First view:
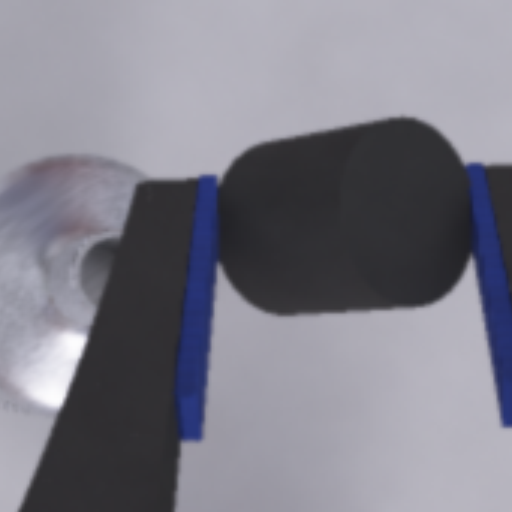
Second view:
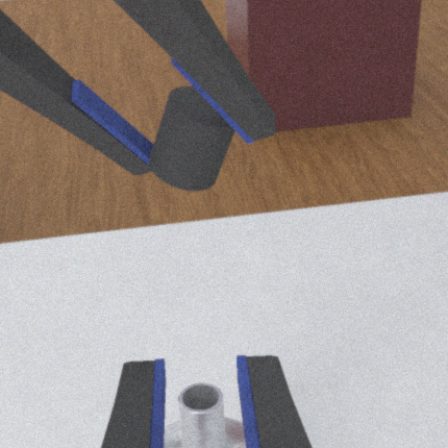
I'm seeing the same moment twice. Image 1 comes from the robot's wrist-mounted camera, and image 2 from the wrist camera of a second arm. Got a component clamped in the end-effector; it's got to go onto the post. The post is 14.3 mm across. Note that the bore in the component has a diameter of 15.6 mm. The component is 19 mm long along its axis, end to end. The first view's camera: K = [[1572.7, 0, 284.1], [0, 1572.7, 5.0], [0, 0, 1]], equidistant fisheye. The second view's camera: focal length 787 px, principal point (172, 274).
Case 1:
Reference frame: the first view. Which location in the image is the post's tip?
(116, 274)
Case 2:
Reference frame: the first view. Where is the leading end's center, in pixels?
(280, 228)
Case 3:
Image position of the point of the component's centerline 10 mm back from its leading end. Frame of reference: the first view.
(344, 220)
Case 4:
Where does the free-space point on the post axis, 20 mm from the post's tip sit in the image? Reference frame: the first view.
(147, 266)
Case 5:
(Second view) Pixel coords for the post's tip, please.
(200, 397)
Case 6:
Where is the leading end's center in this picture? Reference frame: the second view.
(182, 170)
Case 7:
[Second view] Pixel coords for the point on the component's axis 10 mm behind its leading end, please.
(193, 138)
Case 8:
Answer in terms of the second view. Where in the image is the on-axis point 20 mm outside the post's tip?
(196, 347)
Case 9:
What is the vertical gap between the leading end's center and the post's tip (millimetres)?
79.4
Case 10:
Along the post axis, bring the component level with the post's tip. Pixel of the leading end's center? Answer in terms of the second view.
(200, 397)
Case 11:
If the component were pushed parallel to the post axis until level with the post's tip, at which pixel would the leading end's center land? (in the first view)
(117, 276)
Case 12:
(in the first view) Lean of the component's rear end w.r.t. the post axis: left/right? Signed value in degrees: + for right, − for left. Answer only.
+22
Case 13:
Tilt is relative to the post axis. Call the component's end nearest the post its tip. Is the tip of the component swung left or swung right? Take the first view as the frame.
It's swung left.
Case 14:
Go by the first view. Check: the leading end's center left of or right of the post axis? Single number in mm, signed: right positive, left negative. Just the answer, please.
+0.2
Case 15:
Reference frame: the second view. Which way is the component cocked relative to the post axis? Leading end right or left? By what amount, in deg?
20 degrees left
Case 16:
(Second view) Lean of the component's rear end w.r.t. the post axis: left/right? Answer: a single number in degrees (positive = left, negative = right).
-20
